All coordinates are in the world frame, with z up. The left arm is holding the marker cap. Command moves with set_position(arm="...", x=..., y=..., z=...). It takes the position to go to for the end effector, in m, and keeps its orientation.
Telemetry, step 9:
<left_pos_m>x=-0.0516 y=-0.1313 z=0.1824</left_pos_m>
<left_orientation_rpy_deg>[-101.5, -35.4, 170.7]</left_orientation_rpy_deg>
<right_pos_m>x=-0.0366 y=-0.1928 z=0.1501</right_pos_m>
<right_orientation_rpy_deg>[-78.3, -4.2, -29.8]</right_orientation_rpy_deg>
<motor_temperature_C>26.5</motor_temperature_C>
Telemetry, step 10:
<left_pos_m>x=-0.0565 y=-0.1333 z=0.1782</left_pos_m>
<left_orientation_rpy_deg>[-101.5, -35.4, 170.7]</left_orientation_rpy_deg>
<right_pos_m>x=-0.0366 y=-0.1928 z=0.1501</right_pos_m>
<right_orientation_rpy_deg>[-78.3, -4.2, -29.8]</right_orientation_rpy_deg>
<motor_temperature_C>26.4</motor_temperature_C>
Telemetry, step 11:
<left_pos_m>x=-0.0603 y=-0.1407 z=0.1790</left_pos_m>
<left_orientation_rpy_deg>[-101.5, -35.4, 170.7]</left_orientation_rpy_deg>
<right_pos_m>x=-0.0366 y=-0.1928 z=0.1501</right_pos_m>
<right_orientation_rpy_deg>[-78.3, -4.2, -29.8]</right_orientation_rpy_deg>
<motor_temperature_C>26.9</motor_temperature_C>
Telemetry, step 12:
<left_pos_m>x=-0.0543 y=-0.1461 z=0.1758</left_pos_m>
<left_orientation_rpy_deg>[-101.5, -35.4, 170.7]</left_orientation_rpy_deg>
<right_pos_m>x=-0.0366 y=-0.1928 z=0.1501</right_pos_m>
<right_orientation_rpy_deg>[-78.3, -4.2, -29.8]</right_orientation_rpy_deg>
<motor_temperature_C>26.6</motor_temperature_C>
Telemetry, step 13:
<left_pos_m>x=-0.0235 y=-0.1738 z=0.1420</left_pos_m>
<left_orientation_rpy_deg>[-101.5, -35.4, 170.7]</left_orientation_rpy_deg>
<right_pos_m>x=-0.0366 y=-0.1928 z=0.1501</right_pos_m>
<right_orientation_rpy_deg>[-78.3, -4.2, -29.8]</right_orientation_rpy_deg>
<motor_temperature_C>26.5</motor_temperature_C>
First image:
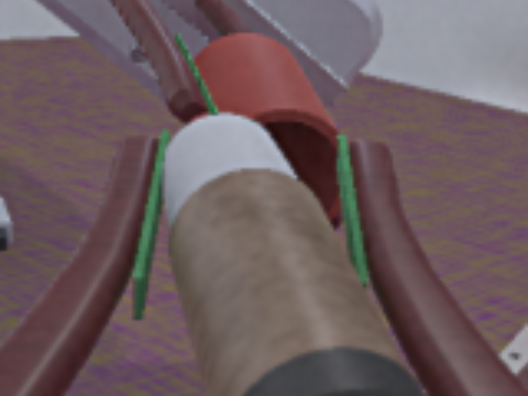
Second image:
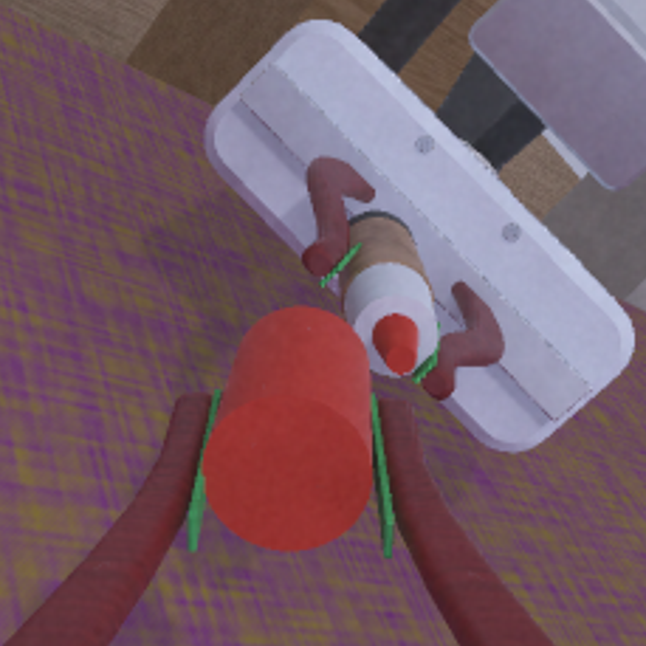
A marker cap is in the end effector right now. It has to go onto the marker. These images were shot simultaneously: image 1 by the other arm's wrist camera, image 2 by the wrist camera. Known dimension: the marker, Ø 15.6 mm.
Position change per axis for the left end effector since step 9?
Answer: x=0.0281 y=-0.0425 z=-0.0404

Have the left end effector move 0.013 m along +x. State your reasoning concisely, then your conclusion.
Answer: Now at x=-0.0235 y=-0.1738 z=0.1420
Move by x=0.0130 y=0.0000 z=0.0000
x: -0.0235 + 0.0130 = -0.0105
y: -0.1738 + 0.0000 = -0.1738
z: 0.1420 + 0.0000 = 0.1420
Final answer: set_position(arm="left", x=-0.0105, y=-0.1738, z=0.1420)
